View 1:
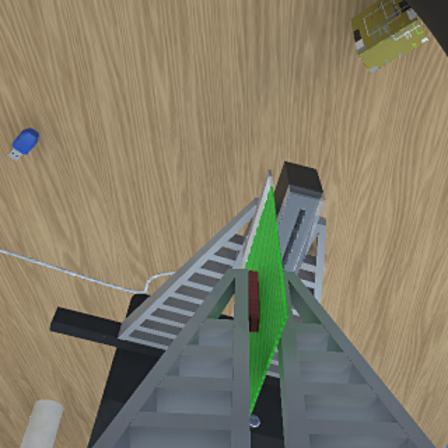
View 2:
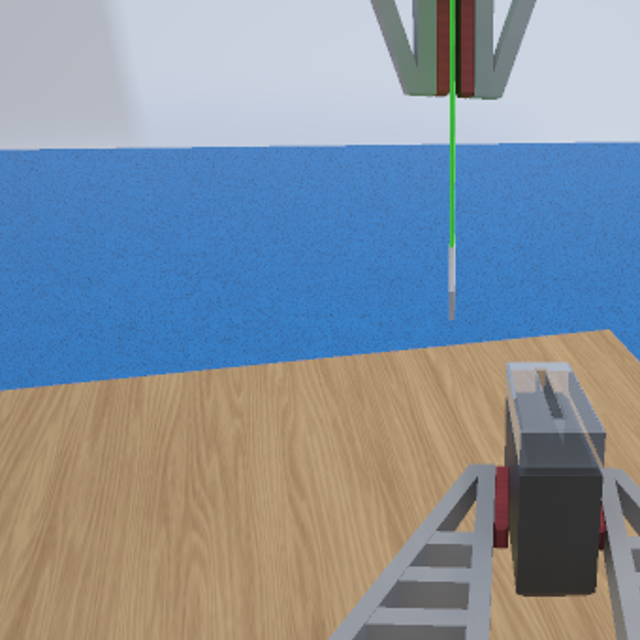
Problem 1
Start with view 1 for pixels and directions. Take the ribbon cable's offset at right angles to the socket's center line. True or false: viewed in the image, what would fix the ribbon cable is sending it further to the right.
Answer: True
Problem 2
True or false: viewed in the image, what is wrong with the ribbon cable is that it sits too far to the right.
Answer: False
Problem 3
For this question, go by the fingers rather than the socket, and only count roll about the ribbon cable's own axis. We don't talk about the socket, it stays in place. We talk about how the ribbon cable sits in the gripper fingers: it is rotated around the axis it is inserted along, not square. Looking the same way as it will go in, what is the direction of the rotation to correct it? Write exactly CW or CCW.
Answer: CCW
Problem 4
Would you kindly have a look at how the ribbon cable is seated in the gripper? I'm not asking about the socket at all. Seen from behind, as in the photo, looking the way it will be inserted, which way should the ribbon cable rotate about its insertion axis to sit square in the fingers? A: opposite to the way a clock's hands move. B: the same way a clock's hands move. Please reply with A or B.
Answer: A
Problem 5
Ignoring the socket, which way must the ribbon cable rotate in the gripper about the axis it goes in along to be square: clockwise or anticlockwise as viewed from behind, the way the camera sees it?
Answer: anticlockwise
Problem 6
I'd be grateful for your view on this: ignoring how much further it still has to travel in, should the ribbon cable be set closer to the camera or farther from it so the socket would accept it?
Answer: farther
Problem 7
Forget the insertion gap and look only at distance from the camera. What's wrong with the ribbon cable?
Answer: Too close to the camera.
